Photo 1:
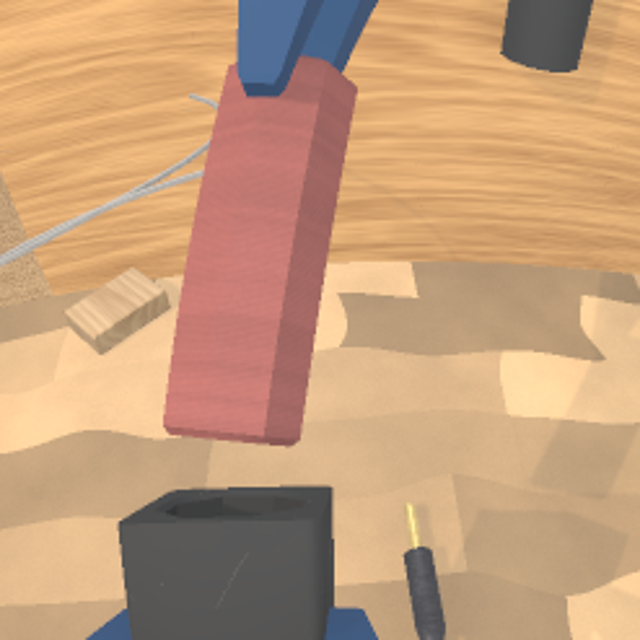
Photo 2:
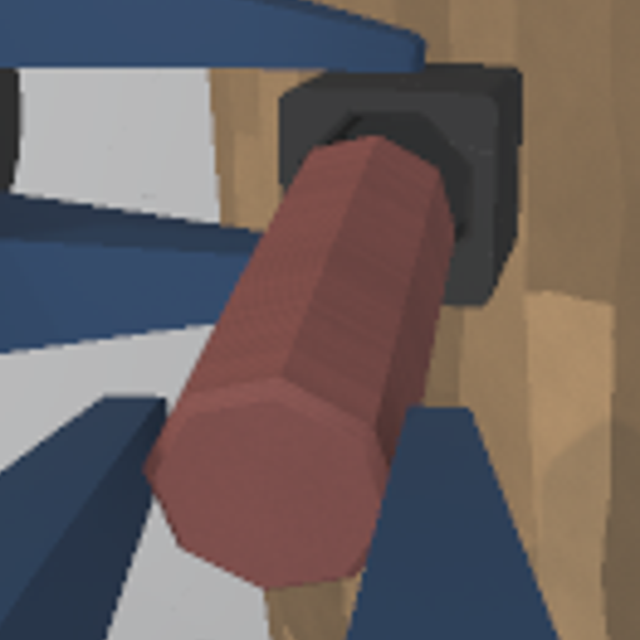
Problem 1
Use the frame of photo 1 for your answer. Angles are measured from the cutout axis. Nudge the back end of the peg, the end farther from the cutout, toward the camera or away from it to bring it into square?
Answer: Toward the camera
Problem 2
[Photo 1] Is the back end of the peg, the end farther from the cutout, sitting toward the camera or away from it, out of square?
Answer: Away from it
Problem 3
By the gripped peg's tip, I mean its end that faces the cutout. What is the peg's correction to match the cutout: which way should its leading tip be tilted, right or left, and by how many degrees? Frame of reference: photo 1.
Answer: Right, 9 degrees
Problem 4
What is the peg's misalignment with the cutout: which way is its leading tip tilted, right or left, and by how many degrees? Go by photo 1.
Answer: Left, 9 degrees
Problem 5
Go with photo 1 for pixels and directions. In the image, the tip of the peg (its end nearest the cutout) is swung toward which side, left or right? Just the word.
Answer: left
